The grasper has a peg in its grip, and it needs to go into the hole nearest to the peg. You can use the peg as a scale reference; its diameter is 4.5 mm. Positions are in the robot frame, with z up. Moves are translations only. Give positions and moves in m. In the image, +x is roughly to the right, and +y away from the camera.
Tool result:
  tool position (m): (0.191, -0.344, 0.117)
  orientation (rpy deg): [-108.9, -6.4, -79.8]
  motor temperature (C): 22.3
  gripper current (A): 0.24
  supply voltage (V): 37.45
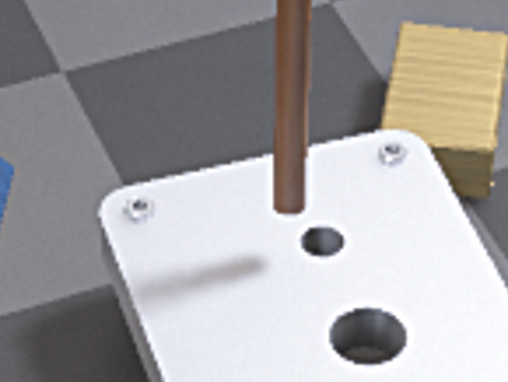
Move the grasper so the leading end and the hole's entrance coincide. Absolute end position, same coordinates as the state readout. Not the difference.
(0.196, -0.342, 0.108)

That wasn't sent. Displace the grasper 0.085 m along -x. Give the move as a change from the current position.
(-0.085, 0.000, 0.000)
